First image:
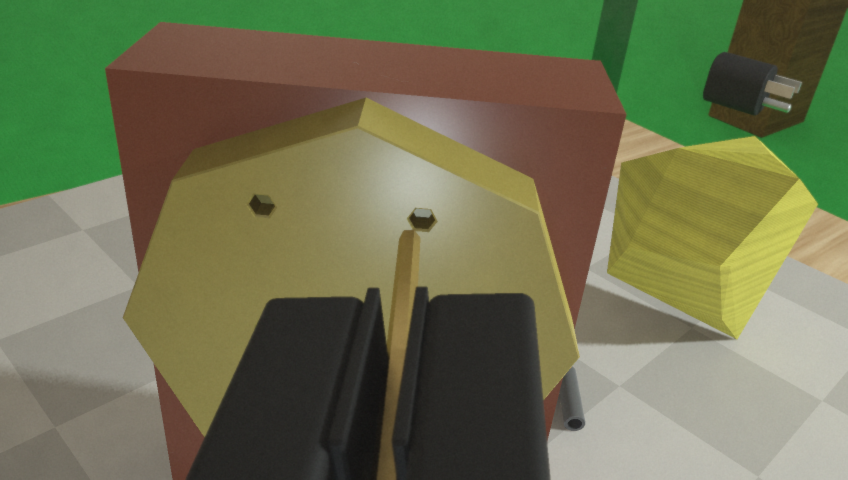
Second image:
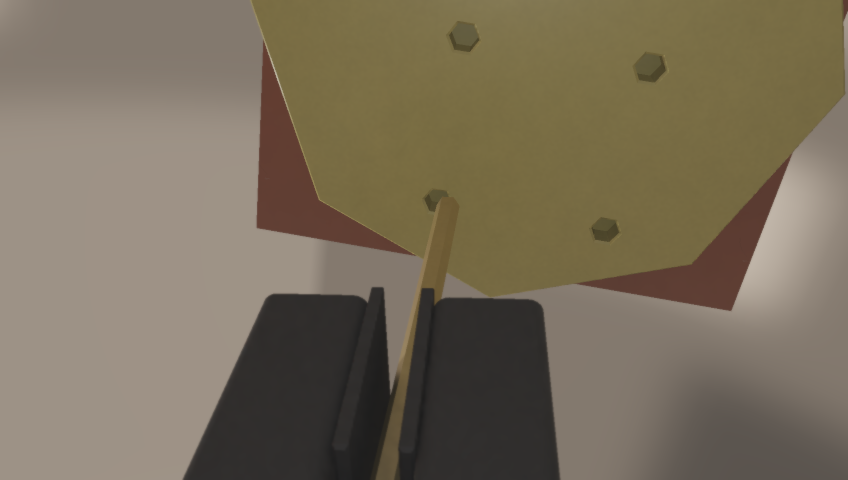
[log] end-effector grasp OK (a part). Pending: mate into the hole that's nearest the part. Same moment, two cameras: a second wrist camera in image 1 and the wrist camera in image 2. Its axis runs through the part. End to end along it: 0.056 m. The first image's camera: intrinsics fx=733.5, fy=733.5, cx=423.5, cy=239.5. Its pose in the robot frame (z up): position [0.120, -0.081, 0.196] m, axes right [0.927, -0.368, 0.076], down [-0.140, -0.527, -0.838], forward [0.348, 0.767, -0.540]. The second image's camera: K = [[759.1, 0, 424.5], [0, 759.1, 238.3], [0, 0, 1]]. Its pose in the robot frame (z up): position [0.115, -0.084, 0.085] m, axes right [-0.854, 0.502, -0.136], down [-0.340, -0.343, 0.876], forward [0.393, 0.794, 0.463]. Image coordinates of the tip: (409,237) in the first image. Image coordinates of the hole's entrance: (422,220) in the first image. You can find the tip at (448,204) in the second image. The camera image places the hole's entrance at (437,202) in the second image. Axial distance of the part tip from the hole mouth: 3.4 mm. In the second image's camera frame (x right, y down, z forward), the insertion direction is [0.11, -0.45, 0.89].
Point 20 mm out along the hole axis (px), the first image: (415,293)
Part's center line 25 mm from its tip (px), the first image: (402,318)
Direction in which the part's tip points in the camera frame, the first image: [0.02, -0.42, 0.91]
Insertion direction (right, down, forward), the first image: [0.04, -0.54, 0.84]
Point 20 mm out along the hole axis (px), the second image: (423,264)
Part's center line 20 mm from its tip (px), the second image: (430,286)
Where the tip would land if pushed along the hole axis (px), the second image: (450,195)
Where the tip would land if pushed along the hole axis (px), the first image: (410,226)

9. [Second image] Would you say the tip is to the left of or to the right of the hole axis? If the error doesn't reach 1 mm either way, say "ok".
Right

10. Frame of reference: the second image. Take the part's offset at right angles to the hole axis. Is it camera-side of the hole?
Yes.

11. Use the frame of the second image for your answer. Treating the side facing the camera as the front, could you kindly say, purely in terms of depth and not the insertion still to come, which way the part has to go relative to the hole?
Toward the back

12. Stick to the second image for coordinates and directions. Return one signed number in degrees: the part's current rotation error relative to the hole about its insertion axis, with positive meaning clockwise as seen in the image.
-9

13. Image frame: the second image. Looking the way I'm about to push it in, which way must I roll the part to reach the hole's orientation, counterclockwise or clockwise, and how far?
Clockwise, 9°.

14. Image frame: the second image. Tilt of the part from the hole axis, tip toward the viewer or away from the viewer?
Toward

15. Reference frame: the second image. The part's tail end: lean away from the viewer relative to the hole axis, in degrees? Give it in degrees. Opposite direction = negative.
8

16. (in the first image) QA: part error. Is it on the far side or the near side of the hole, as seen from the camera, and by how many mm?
Far side, 1.5 mm

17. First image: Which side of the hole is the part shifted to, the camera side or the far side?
The far side, 1.5 mm.
